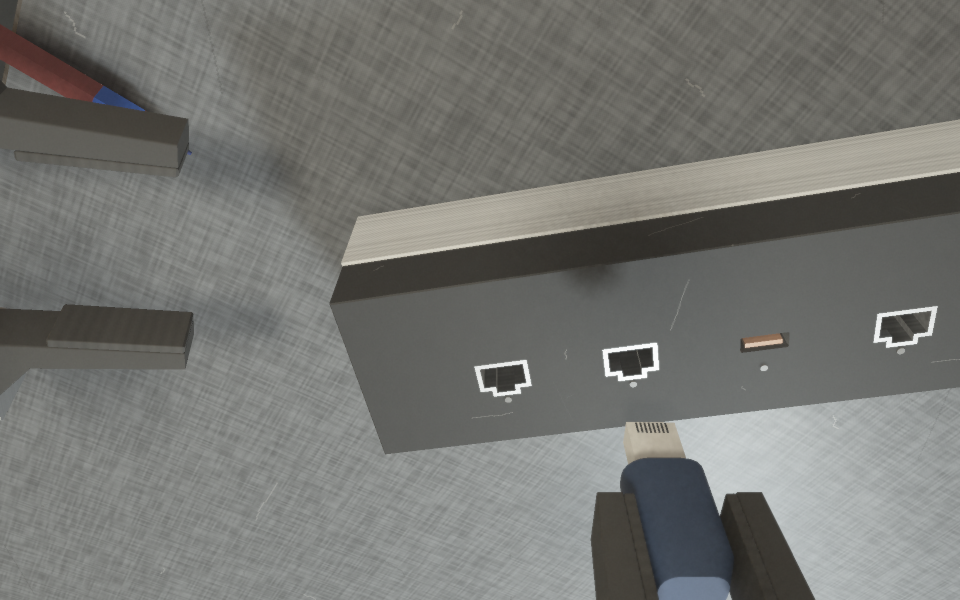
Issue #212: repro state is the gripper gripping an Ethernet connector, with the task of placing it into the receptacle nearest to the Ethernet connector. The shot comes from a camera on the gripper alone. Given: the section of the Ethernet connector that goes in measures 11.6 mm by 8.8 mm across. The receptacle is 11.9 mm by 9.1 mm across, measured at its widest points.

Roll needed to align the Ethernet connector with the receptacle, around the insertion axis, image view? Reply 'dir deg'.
ccw 11
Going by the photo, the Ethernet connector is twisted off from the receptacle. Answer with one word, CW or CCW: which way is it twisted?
CW
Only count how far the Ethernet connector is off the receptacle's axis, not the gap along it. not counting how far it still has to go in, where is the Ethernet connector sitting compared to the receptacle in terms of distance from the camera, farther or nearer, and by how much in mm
farther, 3.0 mm
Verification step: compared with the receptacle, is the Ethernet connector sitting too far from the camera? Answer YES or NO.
YES
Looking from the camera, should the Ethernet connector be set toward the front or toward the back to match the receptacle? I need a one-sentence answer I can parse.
It should be set toward the front.
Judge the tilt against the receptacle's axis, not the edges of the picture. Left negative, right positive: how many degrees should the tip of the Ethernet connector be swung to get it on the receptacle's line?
2°
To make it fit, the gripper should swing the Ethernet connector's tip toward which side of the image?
Right
